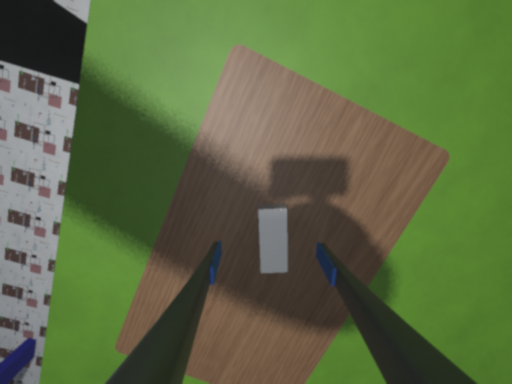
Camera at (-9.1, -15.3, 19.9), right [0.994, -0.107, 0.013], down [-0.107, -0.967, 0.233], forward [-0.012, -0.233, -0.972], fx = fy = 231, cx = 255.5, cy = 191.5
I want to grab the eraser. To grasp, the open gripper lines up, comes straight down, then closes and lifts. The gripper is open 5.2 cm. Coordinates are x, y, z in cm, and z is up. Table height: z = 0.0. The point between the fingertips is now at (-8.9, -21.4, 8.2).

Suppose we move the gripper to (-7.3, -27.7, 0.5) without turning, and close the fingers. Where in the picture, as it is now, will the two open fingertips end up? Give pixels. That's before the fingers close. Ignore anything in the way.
(259, 269) and (314, 269)

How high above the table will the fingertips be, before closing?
0.5 cm

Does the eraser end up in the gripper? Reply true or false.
false
